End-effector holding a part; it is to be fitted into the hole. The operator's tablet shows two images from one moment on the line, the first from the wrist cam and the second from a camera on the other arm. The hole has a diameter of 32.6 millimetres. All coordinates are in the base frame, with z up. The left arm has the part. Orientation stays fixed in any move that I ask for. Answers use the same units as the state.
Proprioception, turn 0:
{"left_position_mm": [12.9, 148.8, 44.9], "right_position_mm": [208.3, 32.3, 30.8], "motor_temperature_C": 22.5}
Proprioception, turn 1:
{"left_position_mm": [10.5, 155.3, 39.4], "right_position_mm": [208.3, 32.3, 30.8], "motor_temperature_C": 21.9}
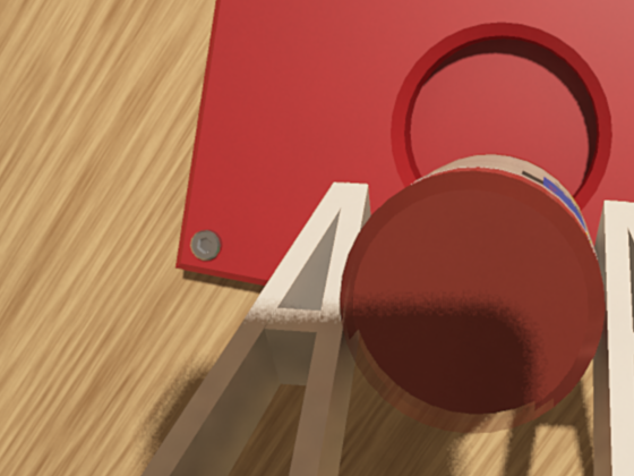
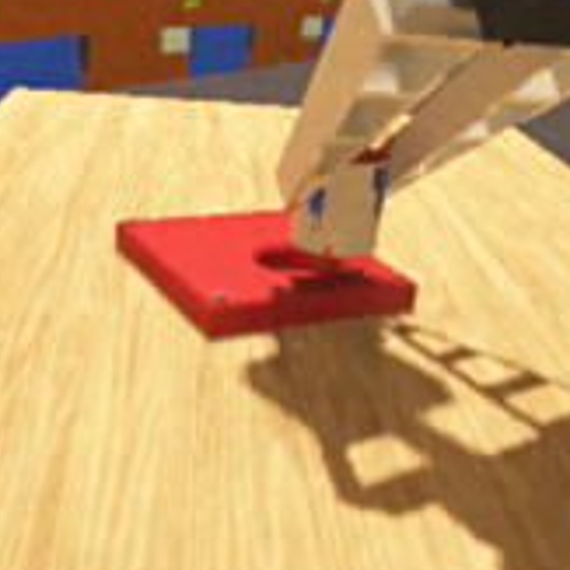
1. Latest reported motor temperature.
21.9 C

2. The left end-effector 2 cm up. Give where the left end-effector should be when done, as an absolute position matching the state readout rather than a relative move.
[10.5, 155.3, 59.4]
